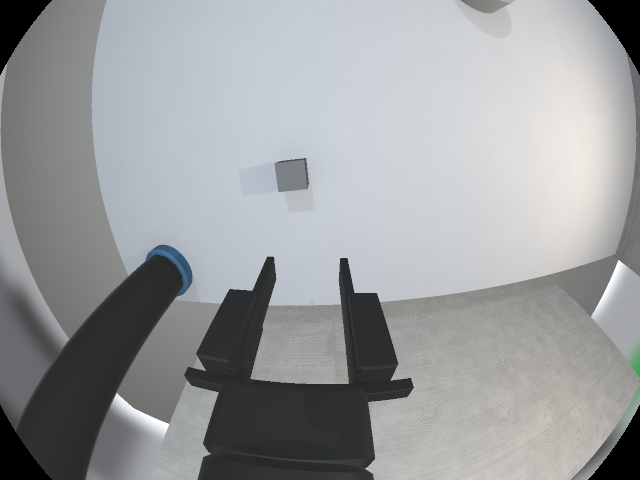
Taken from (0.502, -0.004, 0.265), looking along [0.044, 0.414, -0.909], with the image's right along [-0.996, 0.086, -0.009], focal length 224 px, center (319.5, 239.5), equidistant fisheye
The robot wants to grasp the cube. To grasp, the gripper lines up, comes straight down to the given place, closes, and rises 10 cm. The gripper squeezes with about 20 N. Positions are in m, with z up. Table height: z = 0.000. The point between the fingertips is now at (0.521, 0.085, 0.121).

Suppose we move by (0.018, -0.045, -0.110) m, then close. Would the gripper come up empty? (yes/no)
no
